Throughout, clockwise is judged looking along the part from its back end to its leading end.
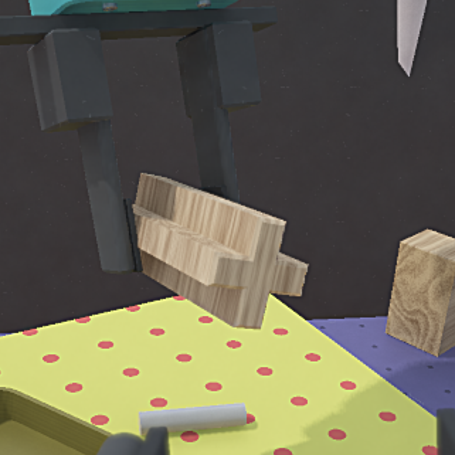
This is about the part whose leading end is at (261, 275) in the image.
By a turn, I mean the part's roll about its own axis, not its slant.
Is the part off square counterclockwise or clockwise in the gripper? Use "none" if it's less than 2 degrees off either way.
counterclockwise

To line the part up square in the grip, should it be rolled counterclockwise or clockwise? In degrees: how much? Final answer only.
clockwise, 17 degrees

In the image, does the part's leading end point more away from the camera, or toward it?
toward
